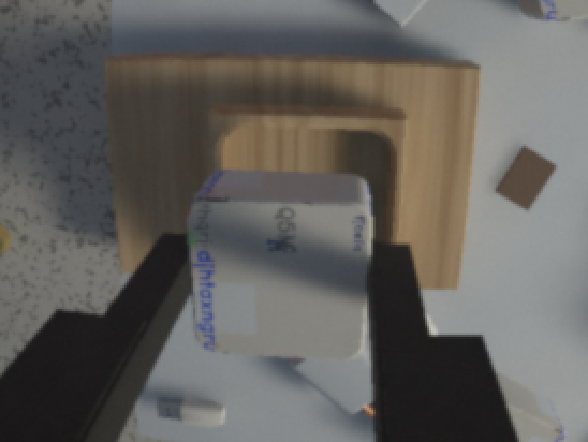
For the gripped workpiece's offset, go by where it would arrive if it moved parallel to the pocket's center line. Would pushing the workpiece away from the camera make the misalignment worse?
Yes

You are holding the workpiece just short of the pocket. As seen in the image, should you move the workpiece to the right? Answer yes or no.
Yes

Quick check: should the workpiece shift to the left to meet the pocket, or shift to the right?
It should shift to the right.

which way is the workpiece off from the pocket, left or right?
left
